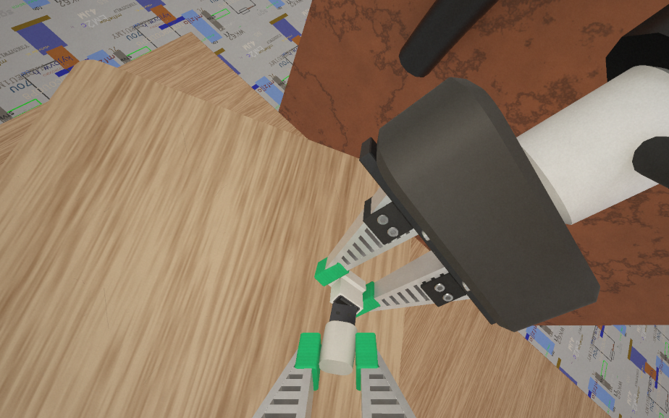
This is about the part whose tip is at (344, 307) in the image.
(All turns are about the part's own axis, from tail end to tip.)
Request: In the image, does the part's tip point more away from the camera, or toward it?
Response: away
